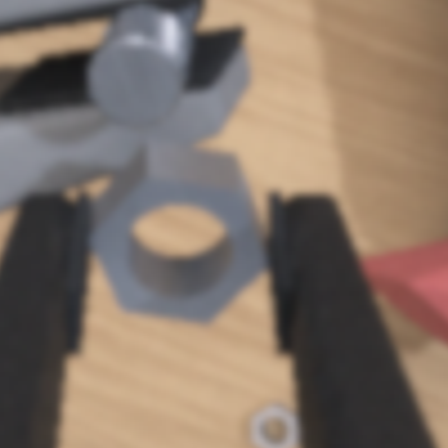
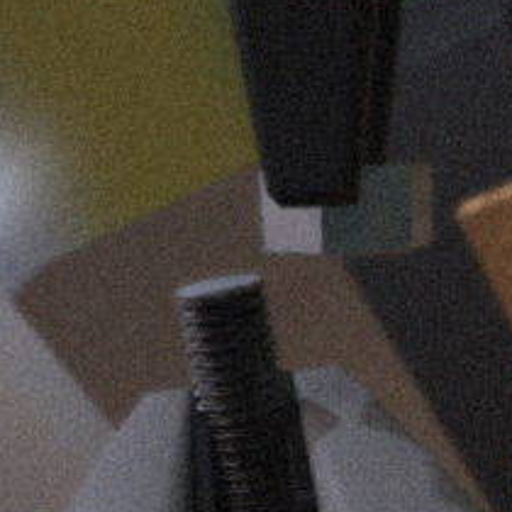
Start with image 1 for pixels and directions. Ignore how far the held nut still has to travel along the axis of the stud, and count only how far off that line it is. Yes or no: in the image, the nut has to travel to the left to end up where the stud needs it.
Yes

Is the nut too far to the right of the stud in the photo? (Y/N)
Y

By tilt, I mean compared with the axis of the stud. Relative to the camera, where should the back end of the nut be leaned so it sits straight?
Toward the camera

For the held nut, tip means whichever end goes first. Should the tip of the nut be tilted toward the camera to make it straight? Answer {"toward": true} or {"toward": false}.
{"toward": false}

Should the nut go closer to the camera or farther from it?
Closer

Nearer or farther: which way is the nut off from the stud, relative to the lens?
Farther

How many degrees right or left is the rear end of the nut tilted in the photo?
4° right.

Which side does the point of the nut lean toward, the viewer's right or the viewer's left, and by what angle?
The viewer's left, 4°
